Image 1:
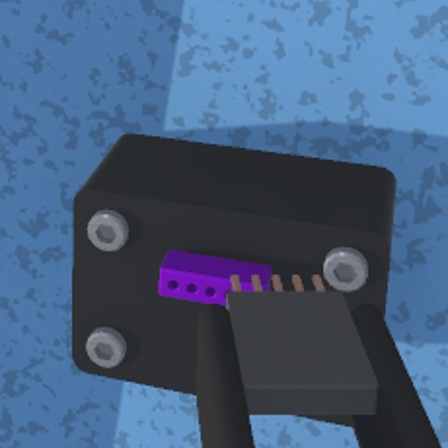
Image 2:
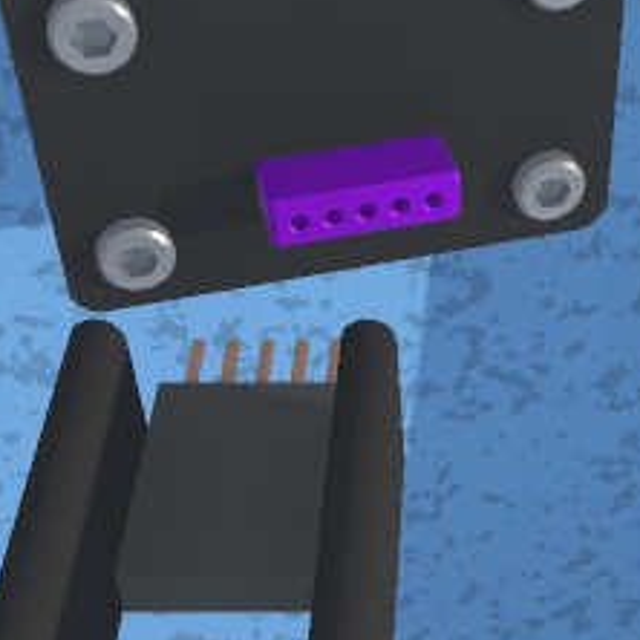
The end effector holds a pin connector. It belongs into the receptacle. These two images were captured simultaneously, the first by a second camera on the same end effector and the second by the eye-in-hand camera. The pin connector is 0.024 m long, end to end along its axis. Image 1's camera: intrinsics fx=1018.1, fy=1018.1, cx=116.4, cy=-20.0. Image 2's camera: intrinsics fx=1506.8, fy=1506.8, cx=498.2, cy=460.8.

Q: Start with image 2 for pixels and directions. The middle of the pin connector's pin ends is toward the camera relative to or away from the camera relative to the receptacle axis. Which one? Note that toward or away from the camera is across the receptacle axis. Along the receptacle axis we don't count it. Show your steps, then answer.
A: Image 2: leading end at [268, 343], receptacle at [367, 212]
Image 1: leading end at [275, 277], receptacle at [210, 292]
Let g be the gap along the axis, d the offset away from image 2's camera, and s the offset to the right in image 2
s ≈ -10.1 mm
In image 2 it looks 6.2 mm out along the axis: 0.61 g + 0.79 d + 0.06 s = 6.2
In image 1 it looks -4.8 mm out along the axis: 0.54 g - 0.75 d + 0.39 s = -4.8
Solving: g = 5.0 mm, d = 4.8 mm
So: Away

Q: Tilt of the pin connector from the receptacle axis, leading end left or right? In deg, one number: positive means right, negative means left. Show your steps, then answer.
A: Leading end at [268, 343]
20 mm back along its center line: [235, 550]
If it were straight, that would be at [326, 539]
The difference has a component of 89.0 px left
At about 15.58 px/mm, that's 89.0 / 15.58 = 5.7 mm
Its tail end leans asin(5.7 / 20) = 17° that way, so its leading end points right
So: 17

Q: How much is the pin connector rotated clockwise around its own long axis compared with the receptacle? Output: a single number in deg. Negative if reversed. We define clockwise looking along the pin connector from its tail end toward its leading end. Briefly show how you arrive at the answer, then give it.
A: Across its leading end, its midline runs from [192, 343] to [343, 343]
Matched to the receptacle, that would run from [192, 342] to [343, 344]
So it's rolled about 1° counterclockwise
So: -1
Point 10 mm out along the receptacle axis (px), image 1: [194, 333]
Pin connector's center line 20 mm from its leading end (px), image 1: [304, 377]
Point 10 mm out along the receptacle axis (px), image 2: [400, 295]
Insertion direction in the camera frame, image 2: [-0.29, -0.69, 0.66]
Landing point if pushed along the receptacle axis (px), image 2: [256, 302]
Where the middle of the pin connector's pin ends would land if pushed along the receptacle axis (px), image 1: [281, 258]

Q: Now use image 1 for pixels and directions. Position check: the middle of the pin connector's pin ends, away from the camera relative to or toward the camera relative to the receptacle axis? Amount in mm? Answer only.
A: Toward, 8.5 mm

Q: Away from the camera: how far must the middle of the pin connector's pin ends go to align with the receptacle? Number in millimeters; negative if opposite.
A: 8.5
